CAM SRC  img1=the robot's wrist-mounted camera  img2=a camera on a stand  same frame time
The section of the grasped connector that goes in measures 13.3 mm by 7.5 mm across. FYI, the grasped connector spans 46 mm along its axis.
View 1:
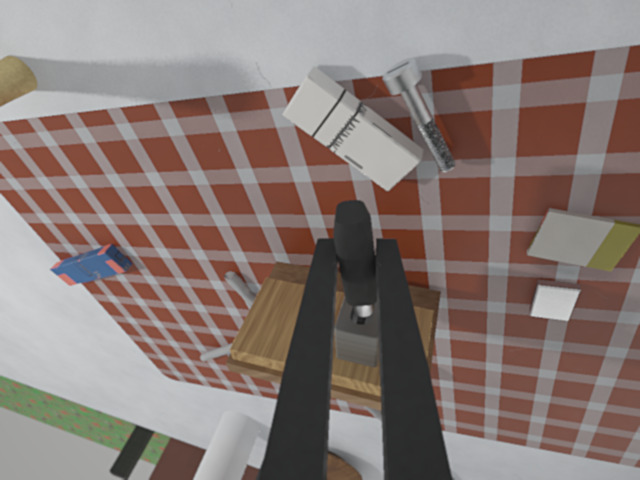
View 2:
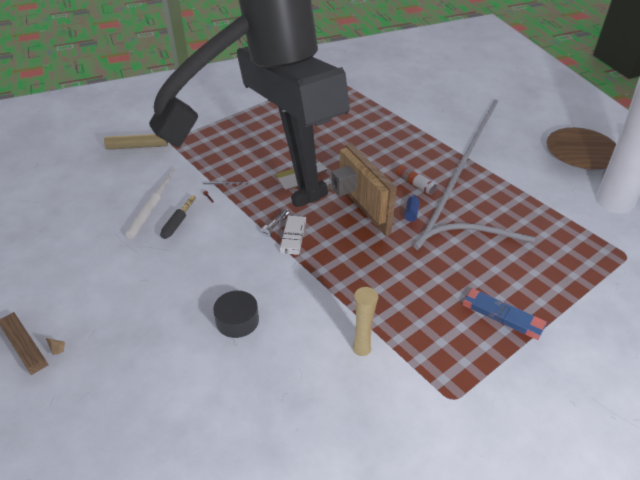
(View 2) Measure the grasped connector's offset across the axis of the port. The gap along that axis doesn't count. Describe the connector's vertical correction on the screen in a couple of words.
Move it down

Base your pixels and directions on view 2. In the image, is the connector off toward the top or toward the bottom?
Top

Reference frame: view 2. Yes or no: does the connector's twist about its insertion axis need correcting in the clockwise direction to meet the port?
Yes

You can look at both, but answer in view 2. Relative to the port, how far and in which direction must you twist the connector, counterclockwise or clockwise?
Twist it 13° clockwise.

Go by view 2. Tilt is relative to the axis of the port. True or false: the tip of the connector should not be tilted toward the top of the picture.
True

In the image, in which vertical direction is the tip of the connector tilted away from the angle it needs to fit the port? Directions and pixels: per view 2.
Up

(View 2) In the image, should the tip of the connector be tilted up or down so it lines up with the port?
down

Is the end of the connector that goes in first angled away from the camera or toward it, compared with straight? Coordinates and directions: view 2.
away
